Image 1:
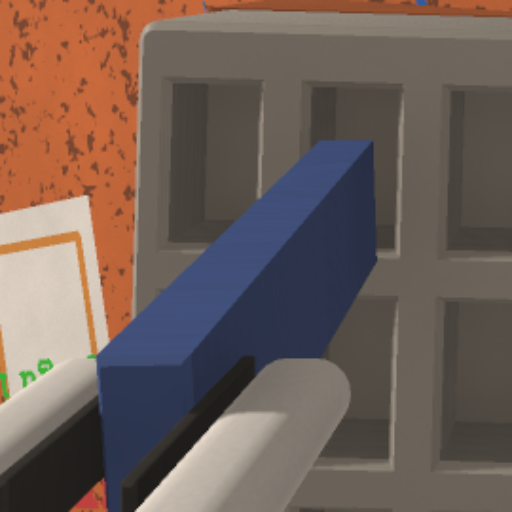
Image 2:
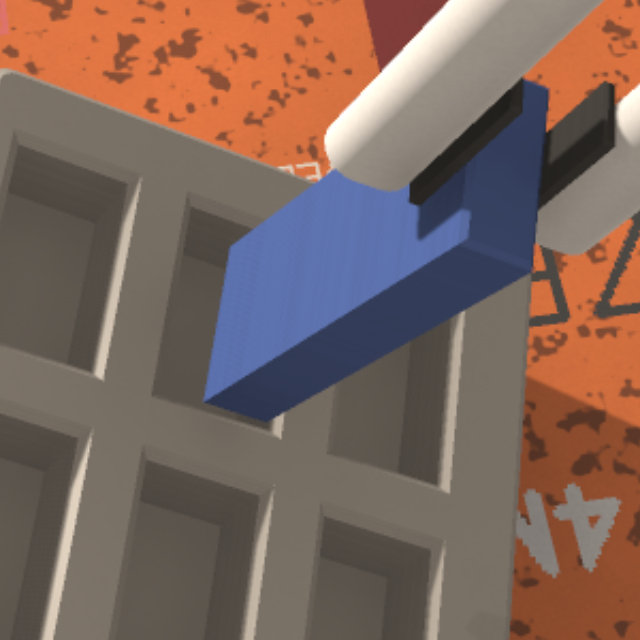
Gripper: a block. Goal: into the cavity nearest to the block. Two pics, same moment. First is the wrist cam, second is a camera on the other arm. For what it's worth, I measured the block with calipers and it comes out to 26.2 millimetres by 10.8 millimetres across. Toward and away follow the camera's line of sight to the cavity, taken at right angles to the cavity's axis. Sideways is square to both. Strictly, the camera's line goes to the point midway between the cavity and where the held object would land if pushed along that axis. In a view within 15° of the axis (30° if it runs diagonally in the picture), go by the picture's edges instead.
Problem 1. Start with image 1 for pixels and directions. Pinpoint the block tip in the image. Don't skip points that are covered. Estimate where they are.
(349, 199)

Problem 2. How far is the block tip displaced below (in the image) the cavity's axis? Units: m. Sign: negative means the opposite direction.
0.0053

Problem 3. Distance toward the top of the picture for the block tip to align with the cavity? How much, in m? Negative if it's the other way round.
0.0053

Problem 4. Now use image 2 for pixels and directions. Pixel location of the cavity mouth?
(233, 312)

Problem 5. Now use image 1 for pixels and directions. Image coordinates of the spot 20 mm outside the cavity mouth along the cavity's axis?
(312, 198)

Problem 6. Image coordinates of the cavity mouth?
(350, 169)

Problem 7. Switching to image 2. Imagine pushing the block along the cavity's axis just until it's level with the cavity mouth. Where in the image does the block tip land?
(236, 344)

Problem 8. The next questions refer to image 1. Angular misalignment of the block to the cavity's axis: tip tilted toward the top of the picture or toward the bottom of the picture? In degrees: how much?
up, 6 degrees

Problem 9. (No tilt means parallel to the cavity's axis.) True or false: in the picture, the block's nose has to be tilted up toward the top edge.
False

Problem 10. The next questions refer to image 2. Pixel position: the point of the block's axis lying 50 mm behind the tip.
(407, 228)

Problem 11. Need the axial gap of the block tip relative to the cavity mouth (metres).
0.0036 m

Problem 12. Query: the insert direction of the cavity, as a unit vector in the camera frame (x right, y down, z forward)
[-0.43, 0.46, 0.78]

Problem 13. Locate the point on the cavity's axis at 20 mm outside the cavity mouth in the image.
(288, 258)

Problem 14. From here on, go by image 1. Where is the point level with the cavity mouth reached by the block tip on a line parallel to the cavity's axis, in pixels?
(355, 194)

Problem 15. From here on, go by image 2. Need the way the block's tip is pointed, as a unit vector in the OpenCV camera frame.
[-0.45, 0.35, 0.82]

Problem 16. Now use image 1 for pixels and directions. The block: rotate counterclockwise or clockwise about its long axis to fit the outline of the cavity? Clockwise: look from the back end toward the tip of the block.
clockwise

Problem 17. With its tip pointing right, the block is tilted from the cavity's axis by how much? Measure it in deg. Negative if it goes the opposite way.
-2

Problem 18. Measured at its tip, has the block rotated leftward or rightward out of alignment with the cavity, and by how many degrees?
Leftward, 2°

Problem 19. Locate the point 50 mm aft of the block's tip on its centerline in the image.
(242, 339)

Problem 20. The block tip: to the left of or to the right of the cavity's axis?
right

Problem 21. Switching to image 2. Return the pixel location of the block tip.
(245, 335)

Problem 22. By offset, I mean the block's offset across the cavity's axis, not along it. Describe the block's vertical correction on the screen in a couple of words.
Move it up

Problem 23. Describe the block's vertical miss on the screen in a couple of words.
Too far down
